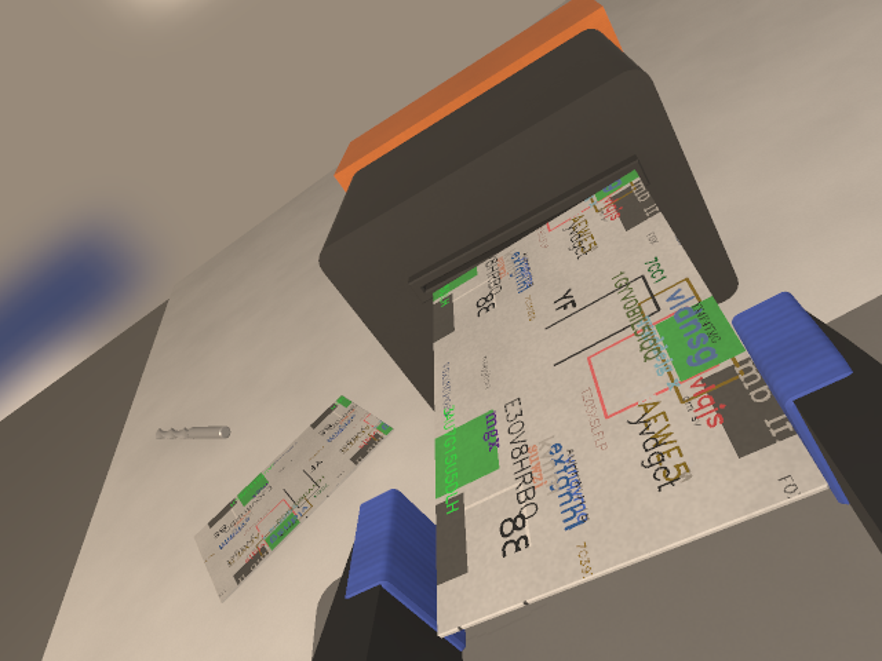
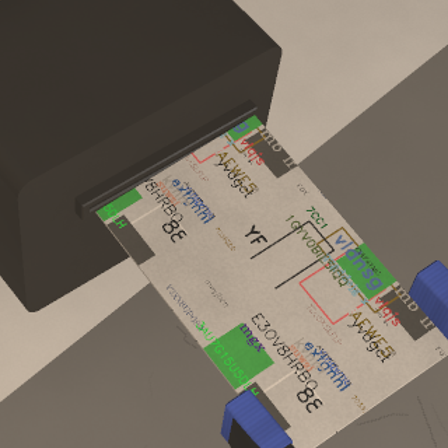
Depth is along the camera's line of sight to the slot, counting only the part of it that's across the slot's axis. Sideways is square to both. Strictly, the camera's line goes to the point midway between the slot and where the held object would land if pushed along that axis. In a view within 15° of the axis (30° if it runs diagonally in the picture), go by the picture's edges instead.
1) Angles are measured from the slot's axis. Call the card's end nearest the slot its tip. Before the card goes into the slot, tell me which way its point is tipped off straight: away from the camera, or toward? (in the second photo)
Toward
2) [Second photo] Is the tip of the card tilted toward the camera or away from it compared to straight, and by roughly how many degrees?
Toward the camera, 4.8°
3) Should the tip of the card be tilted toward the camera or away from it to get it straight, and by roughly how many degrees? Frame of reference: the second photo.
Away from the camera, 4.8°
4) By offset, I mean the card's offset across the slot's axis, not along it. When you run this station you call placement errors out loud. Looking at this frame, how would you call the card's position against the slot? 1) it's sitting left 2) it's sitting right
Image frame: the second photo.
2
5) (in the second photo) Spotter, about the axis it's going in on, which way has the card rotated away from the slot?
Counterclockwise
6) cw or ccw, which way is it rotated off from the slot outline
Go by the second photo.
ccw
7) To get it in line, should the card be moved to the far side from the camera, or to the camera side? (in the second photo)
To the camera side, 1 mm.
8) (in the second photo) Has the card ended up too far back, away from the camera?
Yes
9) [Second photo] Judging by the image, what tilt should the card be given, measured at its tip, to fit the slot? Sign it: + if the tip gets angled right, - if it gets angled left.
-2.6°
